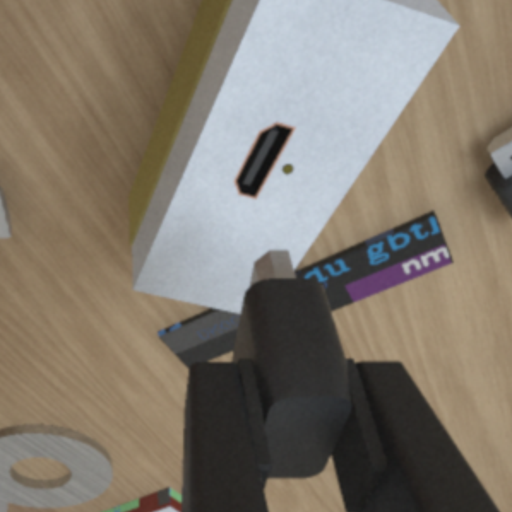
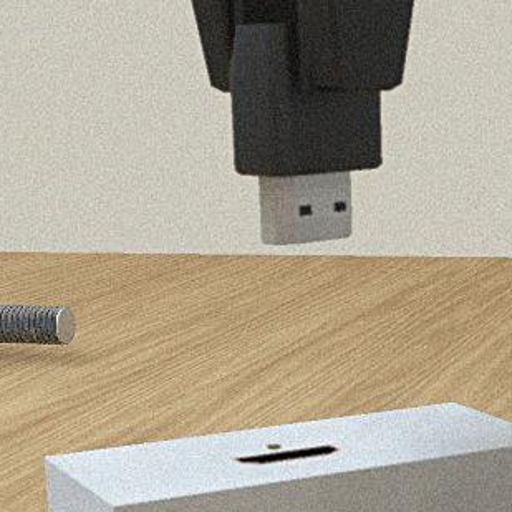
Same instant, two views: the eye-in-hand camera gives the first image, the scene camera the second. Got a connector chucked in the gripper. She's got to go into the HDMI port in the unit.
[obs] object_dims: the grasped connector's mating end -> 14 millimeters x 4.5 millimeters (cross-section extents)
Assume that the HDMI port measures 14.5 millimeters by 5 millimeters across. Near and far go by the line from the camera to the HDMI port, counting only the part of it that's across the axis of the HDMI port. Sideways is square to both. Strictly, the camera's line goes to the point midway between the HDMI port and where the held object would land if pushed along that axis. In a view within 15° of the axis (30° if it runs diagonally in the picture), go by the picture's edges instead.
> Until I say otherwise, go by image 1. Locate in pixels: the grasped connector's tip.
(264, 285)
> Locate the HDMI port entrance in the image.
(260, 161)
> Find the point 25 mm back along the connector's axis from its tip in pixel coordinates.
(294, 423)
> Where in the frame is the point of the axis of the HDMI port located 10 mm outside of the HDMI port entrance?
(269, 193)
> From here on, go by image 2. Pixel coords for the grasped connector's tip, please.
(312, 240)
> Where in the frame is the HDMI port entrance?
(289, 455)
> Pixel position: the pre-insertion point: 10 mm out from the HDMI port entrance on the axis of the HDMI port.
(286, 384)
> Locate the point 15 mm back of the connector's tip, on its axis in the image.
(308, 124)
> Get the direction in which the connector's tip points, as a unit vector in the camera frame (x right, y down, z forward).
[0.02, 0.96, 0.27]
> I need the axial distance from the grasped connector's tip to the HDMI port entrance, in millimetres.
30 mm
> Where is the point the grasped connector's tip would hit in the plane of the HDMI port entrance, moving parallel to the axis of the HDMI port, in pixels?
(320, 455)
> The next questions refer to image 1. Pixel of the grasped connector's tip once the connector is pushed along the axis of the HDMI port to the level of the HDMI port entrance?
(239, 174)
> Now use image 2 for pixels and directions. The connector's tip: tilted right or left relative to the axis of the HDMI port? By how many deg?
0°
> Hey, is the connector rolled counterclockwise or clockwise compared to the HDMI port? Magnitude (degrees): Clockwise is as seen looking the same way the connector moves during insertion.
Counterclockwise, 17°
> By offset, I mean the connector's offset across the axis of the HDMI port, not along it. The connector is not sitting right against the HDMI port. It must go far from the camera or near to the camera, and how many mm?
Far from the camera, by 1 mm.
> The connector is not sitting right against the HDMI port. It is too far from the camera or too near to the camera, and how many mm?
Too near to the camera, by 1 mm.
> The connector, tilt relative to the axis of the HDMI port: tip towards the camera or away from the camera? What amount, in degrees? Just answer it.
0°
